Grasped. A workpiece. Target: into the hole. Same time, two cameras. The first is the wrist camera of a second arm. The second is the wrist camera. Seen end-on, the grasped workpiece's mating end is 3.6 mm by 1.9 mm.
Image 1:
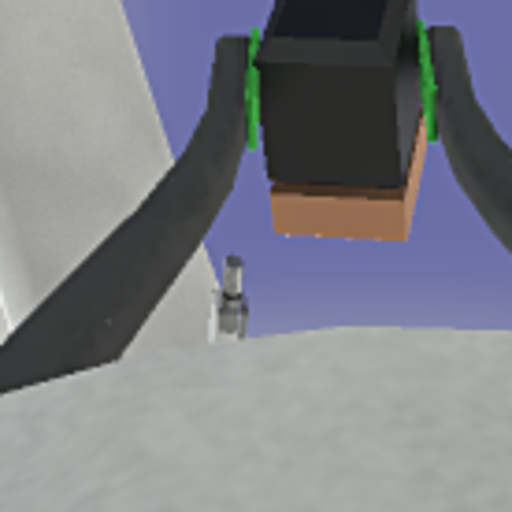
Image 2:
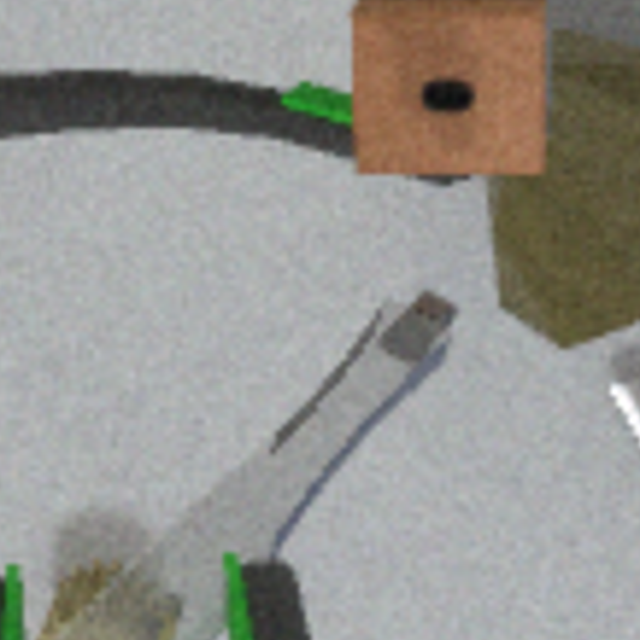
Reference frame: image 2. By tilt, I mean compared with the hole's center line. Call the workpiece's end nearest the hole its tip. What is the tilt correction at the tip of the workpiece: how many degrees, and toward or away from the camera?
11° away from the camera

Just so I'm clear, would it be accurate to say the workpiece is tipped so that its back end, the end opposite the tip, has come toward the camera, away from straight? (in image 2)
No

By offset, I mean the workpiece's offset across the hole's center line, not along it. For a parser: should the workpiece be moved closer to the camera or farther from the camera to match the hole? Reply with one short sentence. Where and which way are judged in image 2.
It should be moved closer to the camera.

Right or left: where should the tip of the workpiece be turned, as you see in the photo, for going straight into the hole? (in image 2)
left

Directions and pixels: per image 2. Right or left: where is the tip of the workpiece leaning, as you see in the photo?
right

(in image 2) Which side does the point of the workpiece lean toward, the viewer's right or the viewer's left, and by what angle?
The viewer's right, 18°
